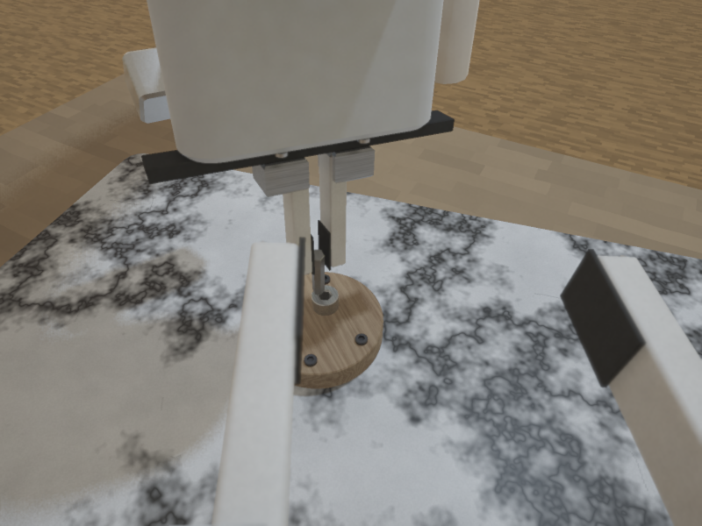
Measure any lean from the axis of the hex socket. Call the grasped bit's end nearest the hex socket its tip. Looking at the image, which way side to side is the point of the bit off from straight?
Left

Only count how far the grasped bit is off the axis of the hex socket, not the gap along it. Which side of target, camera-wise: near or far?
Far.

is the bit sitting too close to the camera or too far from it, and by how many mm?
too far from the camera, 2.8 mm

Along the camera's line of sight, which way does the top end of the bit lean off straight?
Toward the camera

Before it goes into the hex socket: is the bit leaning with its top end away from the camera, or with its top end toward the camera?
toward

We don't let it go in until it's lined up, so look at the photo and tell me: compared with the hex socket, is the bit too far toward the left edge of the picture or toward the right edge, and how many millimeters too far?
Toward the left edge, 3.2 mm

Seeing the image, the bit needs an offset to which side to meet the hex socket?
The right
